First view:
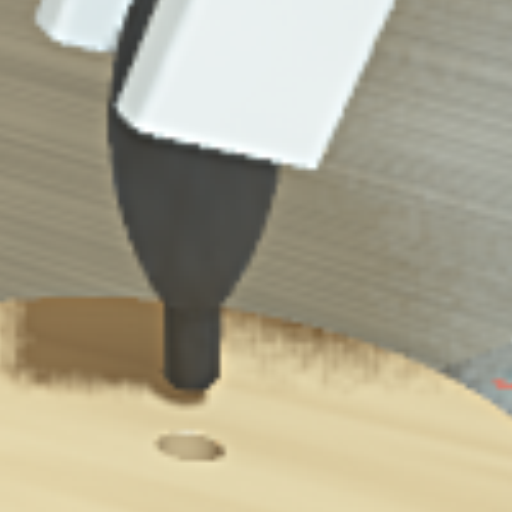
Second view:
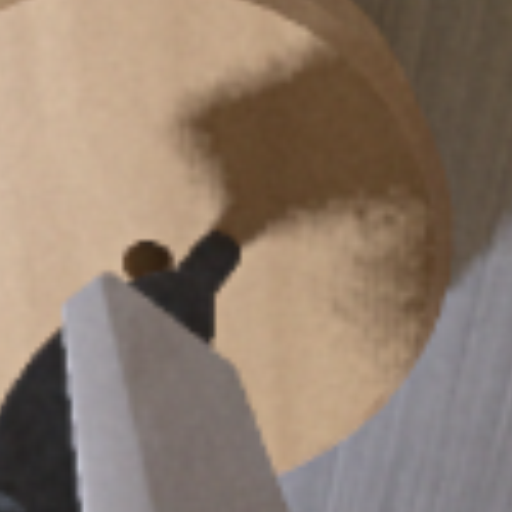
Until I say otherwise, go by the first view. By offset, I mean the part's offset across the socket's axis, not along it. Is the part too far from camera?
Yes

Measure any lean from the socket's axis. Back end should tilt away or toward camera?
away

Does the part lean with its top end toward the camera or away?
toward

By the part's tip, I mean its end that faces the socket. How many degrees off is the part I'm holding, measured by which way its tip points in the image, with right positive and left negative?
4°

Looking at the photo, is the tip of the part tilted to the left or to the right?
To the right.

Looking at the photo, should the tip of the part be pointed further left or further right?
It should be pointed further left.
